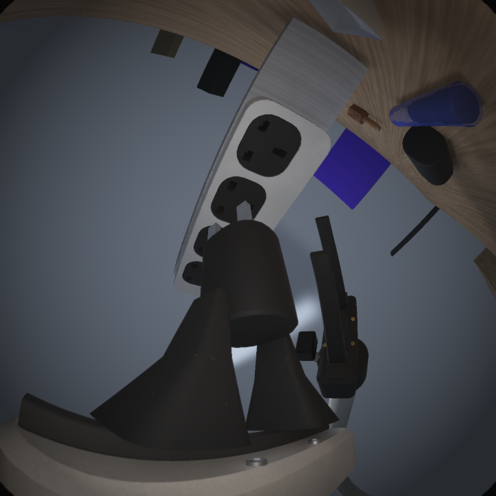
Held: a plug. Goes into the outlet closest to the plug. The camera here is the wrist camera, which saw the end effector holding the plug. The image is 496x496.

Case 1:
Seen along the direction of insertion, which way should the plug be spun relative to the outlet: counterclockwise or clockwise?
It should be spun counterclockwise.
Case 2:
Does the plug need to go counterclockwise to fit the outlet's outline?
Yes
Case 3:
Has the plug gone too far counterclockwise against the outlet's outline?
No
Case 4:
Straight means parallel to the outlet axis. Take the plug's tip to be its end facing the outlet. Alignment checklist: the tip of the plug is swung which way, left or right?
left
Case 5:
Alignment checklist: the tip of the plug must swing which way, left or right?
right
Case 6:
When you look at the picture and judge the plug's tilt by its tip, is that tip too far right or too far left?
The tip is too far left.
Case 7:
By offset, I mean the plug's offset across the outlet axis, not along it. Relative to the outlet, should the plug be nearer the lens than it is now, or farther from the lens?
Farther
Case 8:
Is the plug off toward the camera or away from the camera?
toward the camera
